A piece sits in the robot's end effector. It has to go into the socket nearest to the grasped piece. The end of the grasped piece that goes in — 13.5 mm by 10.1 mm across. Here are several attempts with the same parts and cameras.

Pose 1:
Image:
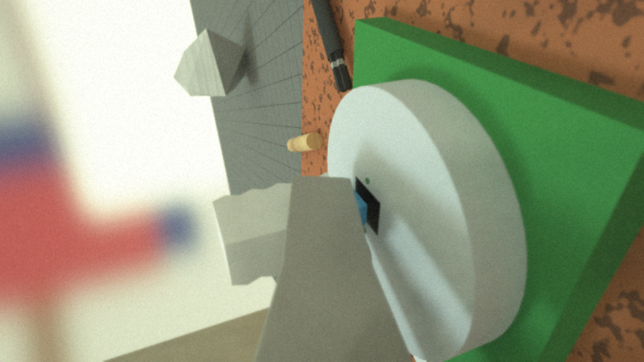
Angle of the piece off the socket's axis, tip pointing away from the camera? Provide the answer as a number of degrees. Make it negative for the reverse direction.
0

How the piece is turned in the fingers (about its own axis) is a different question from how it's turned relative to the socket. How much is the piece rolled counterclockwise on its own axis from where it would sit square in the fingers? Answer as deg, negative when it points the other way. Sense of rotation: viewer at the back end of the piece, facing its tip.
17

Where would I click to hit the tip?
(359, 205)

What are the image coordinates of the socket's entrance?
(366, 205)

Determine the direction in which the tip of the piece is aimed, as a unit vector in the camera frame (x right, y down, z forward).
[0.93, -0.21, 0.30]

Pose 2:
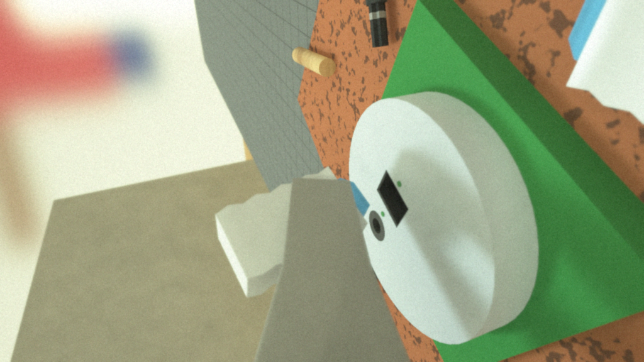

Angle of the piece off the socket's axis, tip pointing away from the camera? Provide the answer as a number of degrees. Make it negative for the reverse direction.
5

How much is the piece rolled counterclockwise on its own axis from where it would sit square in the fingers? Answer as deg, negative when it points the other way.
-7

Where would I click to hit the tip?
(359, 199)

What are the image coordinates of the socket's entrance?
(391, 198)

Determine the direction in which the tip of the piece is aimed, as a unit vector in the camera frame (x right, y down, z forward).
[0.85, -0.34, 0.40]
